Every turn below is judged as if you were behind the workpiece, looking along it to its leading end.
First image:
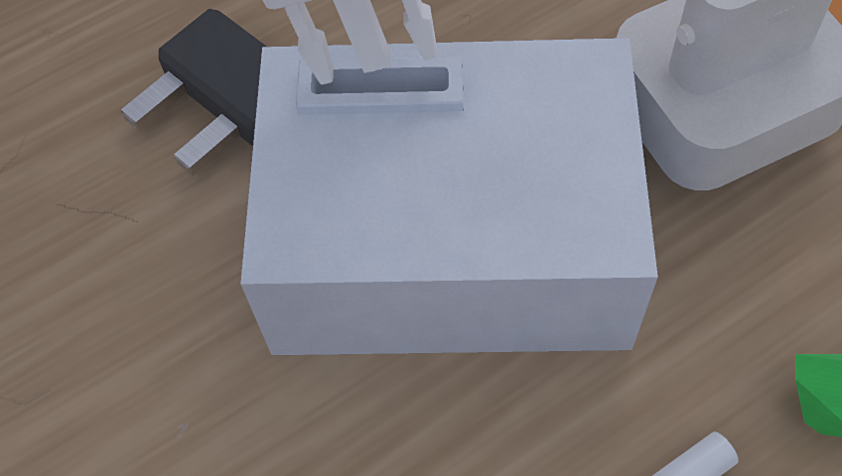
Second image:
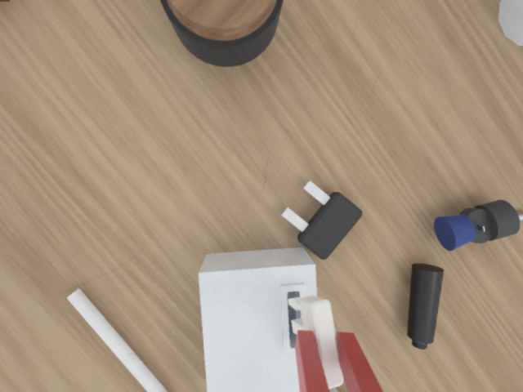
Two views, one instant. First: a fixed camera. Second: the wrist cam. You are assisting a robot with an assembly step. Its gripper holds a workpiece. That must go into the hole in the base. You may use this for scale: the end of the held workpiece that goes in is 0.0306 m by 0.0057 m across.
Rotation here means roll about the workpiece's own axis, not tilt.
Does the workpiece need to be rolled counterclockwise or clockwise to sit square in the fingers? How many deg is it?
Clockwise, 12.1 degrees
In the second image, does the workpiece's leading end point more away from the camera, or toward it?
Away
